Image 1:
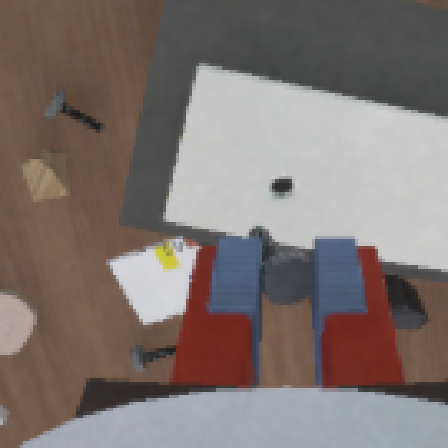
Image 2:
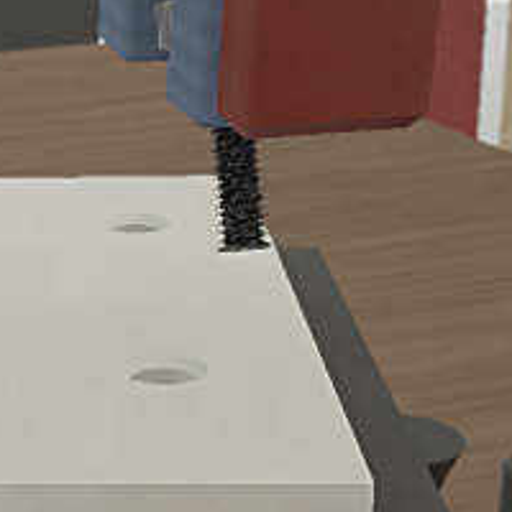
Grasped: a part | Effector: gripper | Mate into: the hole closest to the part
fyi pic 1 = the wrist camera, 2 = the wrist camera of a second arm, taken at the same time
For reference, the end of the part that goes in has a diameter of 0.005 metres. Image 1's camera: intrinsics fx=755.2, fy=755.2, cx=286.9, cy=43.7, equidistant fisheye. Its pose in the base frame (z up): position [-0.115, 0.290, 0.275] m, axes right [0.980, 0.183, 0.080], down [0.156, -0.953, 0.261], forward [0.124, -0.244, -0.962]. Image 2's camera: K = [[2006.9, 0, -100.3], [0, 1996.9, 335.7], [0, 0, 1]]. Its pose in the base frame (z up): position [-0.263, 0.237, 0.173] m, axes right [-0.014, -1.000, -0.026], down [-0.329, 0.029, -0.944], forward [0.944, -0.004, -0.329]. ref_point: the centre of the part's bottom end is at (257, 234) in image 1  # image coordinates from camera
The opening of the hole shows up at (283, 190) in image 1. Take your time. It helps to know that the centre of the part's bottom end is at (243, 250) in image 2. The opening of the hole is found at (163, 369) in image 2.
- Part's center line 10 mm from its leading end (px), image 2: (234, 137)
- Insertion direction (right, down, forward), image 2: [0.03, 0.94, 0.33]
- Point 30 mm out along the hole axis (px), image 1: (293, 252)
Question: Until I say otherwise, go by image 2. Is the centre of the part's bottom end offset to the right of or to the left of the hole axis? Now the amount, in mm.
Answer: 6.9 mm right
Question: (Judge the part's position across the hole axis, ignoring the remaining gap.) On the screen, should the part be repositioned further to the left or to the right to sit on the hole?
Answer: It should be repositioned further to the left.
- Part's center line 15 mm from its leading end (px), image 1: (279, 265)
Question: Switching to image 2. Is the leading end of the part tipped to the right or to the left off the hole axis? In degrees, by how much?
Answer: 6 deg right
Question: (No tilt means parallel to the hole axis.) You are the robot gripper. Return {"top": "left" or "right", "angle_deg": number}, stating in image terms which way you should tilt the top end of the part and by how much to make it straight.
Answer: {"top": "right", "angle_deg": 6}
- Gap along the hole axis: 13.3 mm
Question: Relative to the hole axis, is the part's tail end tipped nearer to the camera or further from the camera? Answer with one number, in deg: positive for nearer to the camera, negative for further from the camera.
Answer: -15
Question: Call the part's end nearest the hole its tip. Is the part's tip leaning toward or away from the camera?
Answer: It's leaning toward the camera.
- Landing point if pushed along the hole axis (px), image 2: (239, 389)
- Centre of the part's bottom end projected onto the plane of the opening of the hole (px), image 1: (254, 208)
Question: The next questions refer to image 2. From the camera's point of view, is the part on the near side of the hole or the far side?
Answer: The near side.
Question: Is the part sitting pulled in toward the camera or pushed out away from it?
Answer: Pulled in toward the camera, 5.0 mm.
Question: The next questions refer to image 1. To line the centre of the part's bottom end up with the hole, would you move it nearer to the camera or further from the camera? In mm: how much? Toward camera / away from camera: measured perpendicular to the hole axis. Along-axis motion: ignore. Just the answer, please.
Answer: 4.1 mm nearer
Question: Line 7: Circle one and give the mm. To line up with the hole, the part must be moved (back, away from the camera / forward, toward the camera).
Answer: Forward, toward the camera, 4.1 mm
